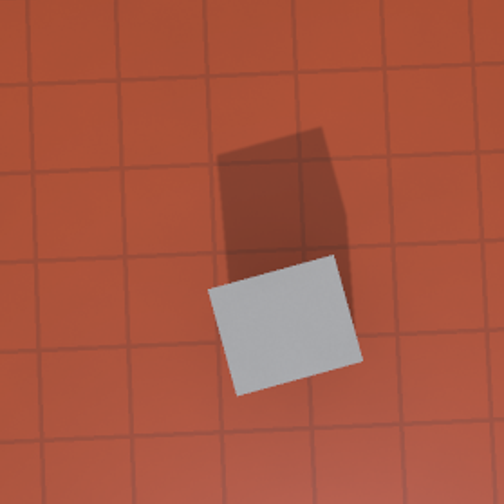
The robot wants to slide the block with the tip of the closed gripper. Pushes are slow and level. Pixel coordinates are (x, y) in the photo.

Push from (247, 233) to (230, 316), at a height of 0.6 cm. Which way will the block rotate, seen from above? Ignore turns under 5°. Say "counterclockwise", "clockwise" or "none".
counterclockwise
